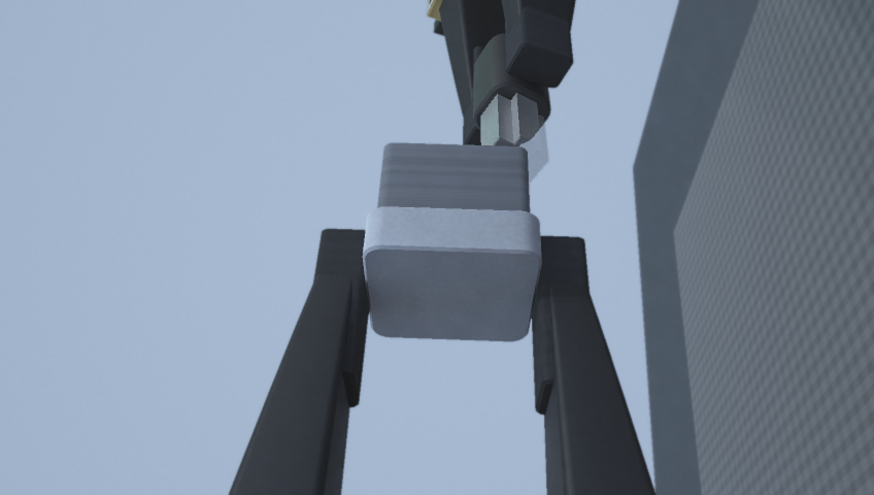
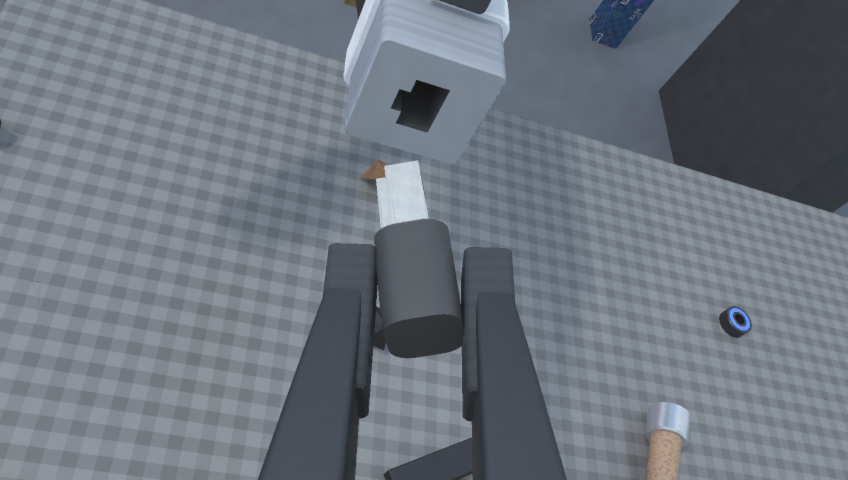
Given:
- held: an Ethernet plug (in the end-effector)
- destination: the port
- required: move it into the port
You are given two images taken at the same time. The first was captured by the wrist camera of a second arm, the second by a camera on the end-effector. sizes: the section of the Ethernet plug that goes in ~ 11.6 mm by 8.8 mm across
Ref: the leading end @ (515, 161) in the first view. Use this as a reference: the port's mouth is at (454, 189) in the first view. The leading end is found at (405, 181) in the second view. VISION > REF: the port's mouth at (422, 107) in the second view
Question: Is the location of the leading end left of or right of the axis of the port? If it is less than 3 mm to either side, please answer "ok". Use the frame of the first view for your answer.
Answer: Right
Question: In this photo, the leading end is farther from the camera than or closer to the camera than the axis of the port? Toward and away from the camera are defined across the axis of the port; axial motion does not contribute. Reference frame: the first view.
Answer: Farther
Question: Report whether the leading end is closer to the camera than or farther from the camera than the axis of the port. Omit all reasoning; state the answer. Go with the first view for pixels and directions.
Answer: Farther
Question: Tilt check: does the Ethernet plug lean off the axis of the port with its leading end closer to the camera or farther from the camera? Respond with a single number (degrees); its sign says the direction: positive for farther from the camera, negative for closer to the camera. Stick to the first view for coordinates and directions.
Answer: -8
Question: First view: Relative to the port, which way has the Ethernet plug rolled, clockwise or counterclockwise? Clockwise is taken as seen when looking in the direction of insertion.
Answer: Counterclockwise
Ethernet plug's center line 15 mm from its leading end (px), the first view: (512, 116)
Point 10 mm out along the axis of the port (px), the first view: (455, 151)
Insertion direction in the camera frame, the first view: [-0.04, 0.80, -0.60]
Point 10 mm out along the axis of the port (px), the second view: (421, 143)
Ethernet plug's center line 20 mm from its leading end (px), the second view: (415, 264)
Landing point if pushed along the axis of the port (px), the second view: (406, 149)
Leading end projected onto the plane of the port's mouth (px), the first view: (516, 195)
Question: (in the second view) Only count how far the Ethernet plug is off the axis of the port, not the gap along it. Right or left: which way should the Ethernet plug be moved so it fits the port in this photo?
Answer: right
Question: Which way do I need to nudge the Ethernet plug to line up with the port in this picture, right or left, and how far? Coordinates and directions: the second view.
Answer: Right, 3 mm
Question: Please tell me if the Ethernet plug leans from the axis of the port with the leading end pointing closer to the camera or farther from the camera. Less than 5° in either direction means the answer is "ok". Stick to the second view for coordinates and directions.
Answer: ok
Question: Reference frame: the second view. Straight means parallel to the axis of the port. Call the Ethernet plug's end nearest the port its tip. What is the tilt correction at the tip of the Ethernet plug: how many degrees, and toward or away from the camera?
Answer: 2° away from the camera
